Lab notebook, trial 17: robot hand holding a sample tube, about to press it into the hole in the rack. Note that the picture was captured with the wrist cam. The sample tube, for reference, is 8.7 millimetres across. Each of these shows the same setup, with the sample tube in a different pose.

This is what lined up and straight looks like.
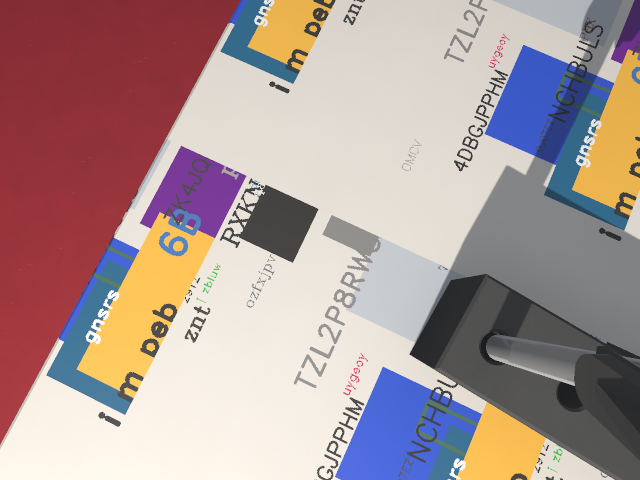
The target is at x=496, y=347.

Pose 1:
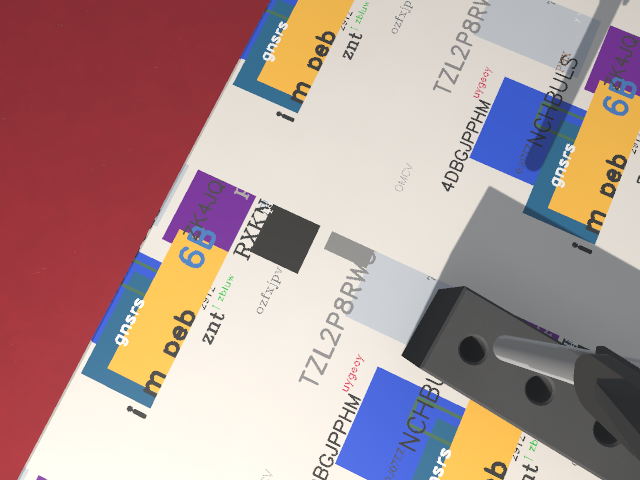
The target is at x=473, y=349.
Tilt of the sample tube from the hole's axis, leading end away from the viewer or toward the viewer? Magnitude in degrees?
Away, 1 degree
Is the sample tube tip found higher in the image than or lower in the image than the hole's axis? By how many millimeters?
Higher, 4 mm
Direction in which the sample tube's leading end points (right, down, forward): [0.03, 0.14, 0.99]

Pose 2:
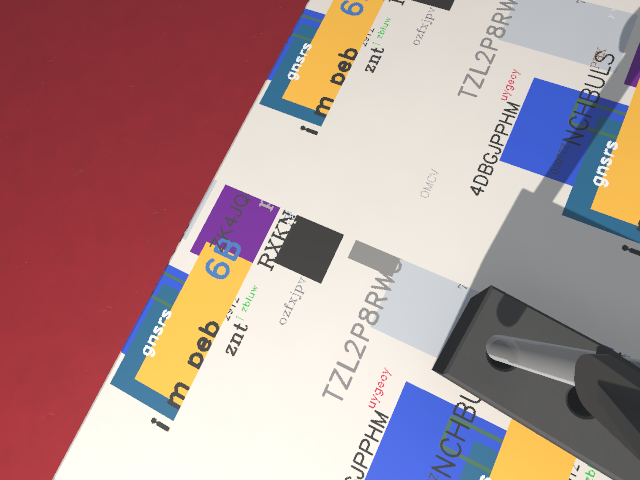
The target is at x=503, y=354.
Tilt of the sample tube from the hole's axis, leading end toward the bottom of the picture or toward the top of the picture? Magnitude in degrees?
Up, 6 degrees
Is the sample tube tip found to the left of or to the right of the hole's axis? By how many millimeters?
Left, 4 mm
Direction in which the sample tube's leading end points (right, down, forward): [0.00, 0.14, 0.99]

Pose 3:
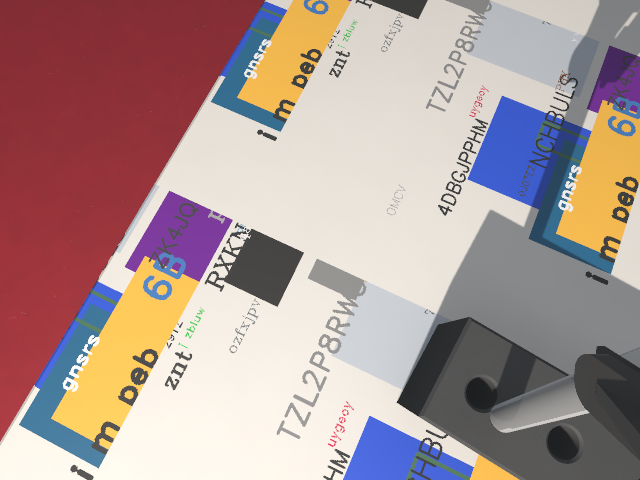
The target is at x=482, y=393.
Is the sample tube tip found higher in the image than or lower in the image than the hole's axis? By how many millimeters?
Lower, 6 mm
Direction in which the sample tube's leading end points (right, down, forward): [-0.02, 0.48, 0.88]

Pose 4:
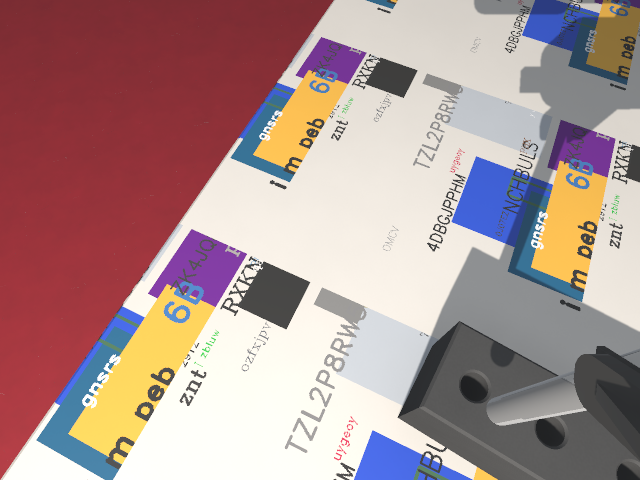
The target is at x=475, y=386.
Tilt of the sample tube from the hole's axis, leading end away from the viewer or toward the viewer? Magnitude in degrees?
0 degrees
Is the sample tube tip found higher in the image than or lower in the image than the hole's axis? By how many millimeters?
Lower, 10 mm
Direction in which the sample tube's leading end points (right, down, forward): [-0.03, 0.45, 0.89]

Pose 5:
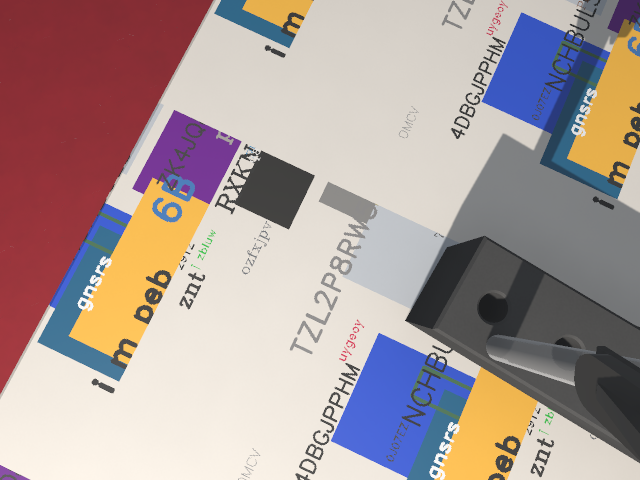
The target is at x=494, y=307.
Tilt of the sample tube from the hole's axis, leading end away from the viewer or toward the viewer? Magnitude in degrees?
Away, 2 degrees
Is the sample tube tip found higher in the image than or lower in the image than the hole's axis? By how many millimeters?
Lower, 13 mm
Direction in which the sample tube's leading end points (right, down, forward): [0.00, 0.14, 0.99]

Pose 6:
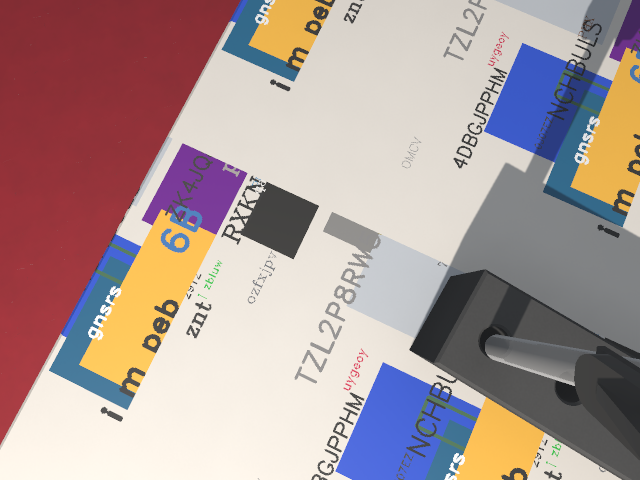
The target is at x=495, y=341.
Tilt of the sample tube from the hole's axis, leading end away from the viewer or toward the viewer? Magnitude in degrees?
0 degrees
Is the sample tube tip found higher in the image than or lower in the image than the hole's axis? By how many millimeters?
Lower, 2 mm
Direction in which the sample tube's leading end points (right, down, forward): [-0.01, 0.14, 0.99]

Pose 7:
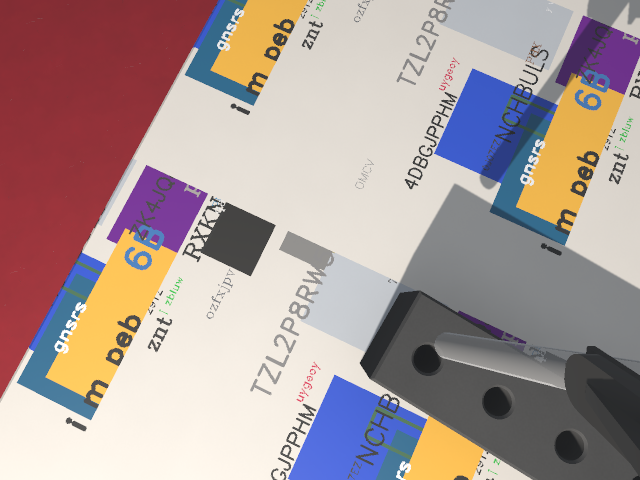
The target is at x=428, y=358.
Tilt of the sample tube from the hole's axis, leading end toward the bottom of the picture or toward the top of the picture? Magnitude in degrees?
Up, 1 degree
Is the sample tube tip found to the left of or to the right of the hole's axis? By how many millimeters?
Right, 2 mm
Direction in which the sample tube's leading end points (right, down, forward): [-0.25, 0.12, 0.96]
